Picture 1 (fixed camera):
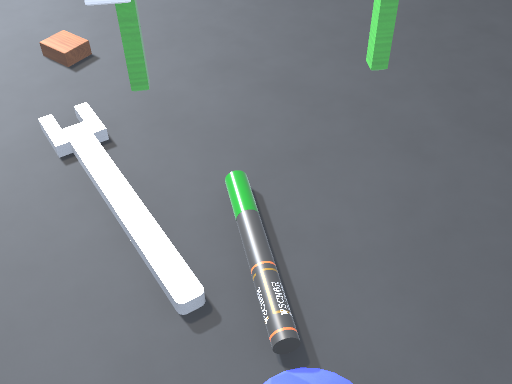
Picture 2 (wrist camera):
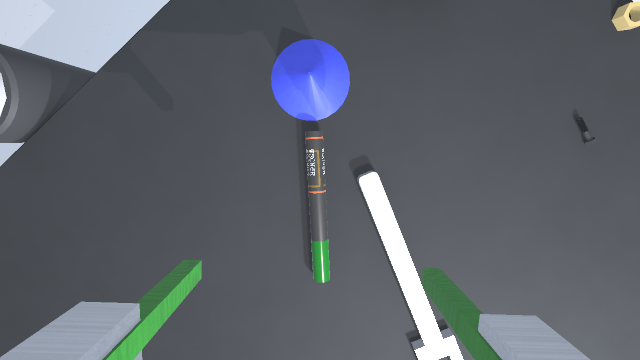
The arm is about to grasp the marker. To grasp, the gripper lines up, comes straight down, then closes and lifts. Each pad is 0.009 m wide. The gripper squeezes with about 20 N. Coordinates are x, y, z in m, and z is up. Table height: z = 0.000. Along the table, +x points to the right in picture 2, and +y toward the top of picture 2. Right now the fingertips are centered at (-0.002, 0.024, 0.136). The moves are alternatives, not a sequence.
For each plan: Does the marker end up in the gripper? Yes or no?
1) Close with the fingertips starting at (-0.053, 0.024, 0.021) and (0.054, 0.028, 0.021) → No
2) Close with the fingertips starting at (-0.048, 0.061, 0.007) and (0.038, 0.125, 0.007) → No
